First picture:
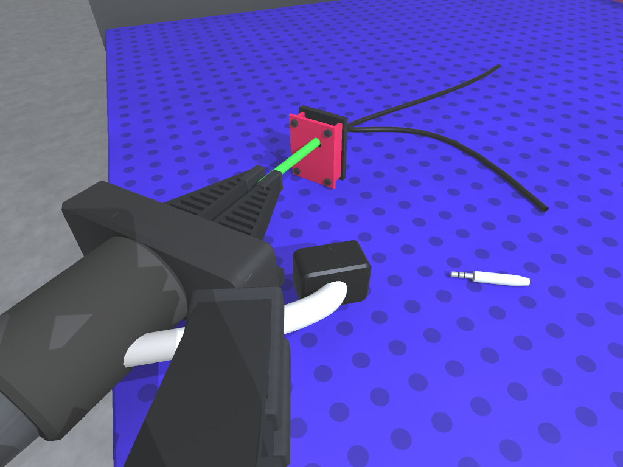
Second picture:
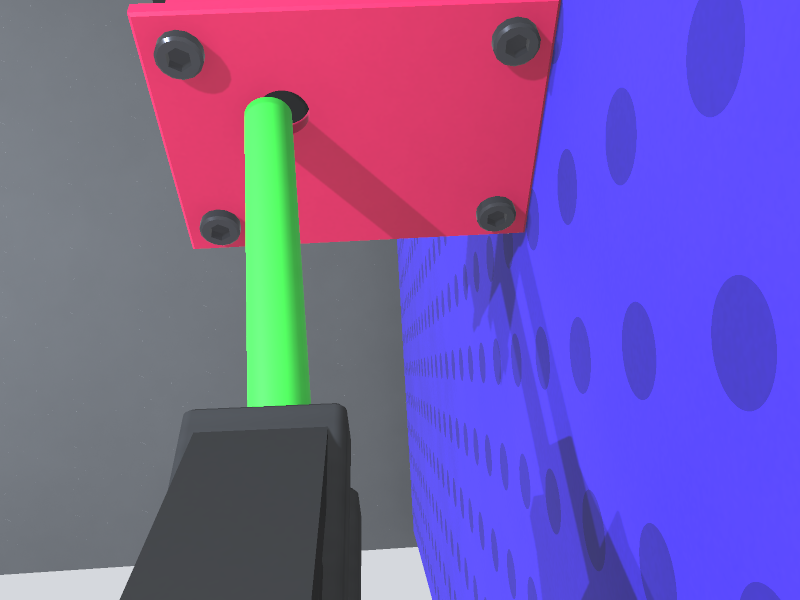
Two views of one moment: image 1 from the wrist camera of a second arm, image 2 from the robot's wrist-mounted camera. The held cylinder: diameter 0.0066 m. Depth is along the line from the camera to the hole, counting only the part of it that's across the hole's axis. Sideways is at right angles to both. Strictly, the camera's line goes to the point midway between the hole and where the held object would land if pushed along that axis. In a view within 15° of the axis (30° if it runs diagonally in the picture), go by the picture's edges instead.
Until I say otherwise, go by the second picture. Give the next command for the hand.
Swing the held cylinder's rear end 4° left and 4° to the near side, pivoting on its tip. Shift the held cylinder 2 mm right. Then slide it straight in.
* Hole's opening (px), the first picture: [317, 143]
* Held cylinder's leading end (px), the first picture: [316, 141]
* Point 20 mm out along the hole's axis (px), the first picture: [302, 155]
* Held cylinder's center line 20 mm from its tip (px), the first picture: [300, 154]
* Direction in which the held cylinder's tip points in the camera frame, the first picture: [0.61, -0.58, 0.54]
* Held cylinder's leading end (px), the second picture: [268, 116]
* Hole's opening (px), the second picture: [283, 113]
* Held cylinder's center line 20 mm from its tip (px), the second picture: [272, 219]
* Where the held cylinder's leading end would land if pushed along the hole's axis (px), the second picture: [268, 114]
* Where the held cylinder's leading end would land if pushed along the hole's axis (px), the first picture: [317, 141]
